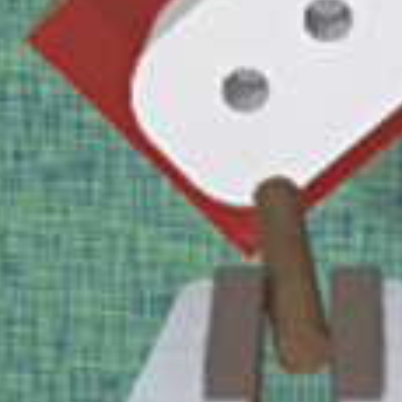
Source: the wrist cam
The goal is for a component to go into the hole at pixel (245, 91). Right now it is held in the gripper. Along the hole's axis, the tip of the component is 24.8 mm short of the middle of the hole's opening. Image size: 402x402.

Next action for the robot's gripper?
Swing the component's tail end 8° left and 6° towards the camera, pivoting on its tip. Move the component 5 mm left and 3 mm towards the camera. Then push it straight in.
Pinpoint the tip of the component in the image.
[276, 196]
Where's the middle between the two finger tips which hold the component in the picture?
[298, 293]
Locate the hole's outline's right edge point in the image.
[269, 94]
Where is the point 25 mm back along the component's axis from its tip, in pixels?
[300, 333]
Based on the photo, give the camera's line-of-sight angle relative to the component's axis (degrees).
31°
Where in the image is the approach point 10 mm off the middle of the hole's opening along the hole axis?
[240, 119]
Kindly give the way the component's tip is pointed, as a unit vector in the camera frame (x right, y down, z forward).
[-0.12, -0.45, 0.89]
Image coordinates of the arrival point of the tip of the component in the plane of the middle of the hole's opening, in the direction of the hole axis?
[283, 116]
